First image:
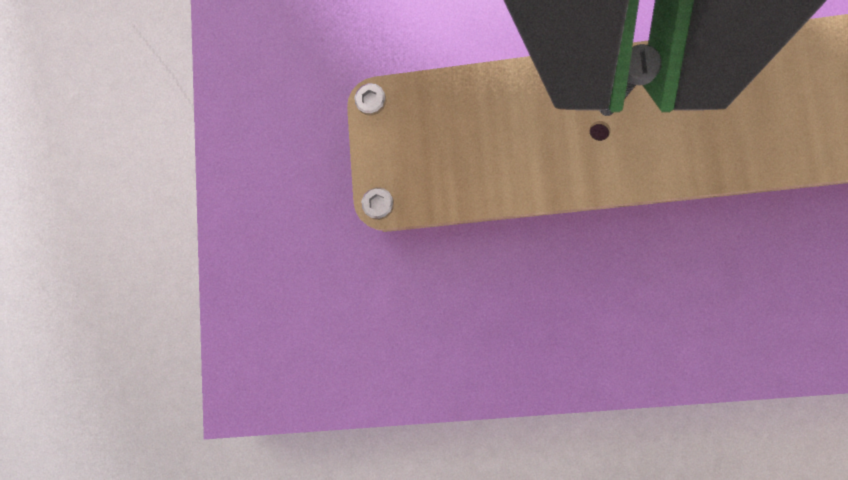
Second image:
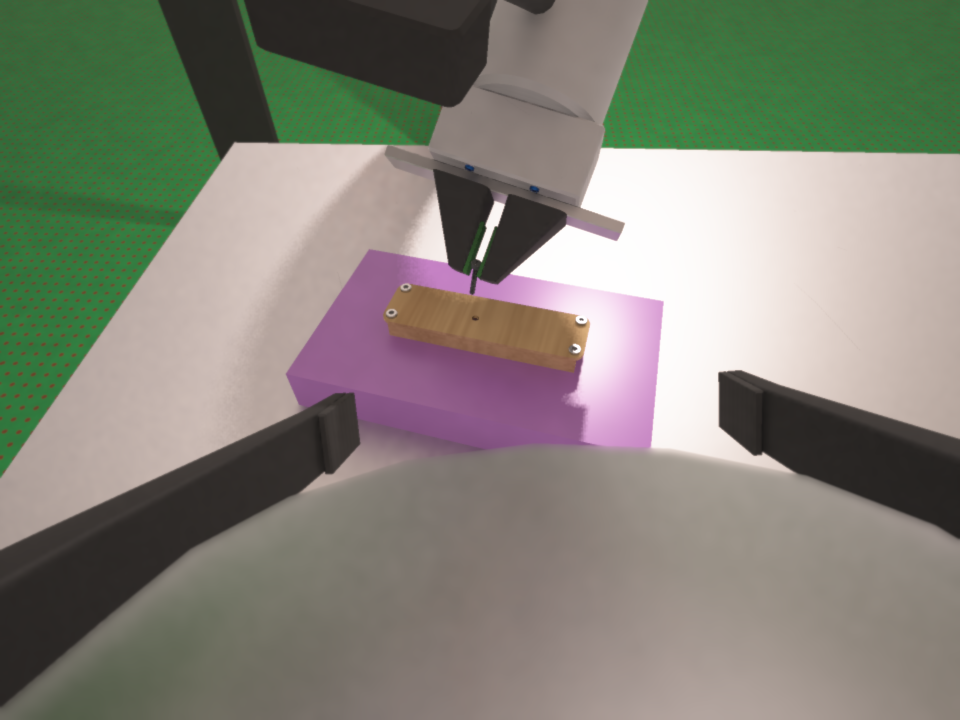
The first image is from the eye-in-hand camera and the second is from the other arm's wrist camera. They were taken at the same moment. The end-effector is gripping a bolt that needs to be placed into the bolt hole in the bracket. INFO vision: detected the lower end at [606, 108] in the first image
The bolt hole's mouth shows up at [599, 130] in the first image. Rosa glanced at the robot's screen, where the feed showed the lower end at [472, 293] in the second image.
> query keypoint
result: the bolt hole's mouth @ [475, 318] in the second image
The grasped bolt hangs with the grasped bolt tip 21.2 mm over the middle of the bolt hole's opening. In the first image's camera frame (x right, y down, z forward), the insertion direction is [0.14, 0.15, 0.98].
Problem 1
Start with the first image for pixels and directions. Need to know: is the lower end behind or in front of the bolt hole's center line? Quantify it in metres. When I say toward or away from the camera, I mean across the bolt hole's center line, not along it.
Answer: In front, 0.0025 m
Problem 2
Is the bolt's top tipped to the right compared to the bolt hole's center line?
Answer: Yes
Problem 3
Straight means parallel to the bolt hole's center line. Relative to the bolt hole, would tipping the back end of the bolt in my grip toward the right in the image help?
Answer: No
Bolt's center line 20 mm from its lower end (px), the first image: [638, 67]
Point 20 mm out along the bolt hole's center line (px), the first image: [610, 98]
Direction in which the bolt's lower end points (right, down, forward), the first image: [0.00, 0.14, 0.99]
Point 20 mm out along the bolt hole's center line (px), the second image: [475, 292]
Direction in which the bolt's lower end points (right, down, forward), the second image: [-0.12, 0.60, 0.79]
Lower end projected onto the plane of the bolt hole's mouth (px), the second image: [472, 320]
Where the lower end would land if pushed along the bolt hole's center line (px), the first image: [596, 142]
